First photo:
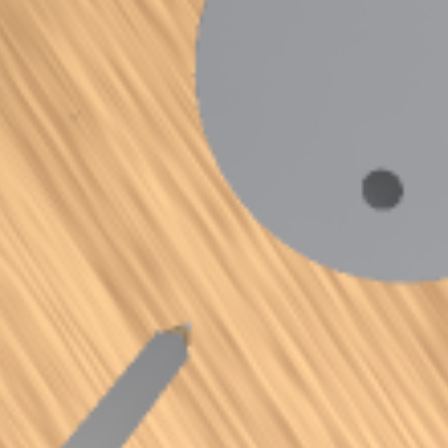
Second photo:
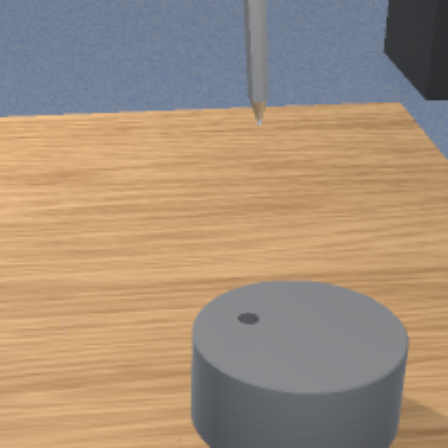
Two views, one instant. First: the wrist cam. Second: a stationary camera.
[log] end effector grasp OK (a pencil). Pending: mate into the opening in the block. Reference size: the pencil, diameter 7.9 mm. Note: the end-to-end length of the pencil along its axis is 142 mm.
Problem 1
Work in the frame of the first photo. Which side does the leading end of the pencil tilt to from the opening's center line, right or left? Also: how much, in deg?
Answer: left, 11.8°

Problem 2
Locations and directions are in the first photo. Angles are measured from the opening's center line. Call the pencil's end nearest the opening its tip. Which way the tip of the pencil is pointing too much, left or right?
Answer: It points too much to the left.
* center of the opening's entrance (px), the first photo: (382, 190)
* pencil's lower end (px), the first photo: (188, 324)
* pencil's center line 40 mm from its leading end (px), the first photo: (112, 421)
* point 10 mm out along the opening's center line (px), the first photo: (363, 203)
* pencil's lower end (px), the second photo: (259, 125)
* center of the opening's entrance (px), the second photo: (248, 318)
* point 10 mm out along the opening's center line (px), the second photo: (249, 297)
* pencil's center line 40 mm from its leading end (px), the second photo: (255, 29)
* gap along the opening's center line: 83.8 mm
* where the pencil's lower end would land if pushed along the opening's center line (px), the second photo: (250, 317)
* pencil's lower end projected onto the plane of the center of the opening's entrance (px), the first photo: (377, 187)
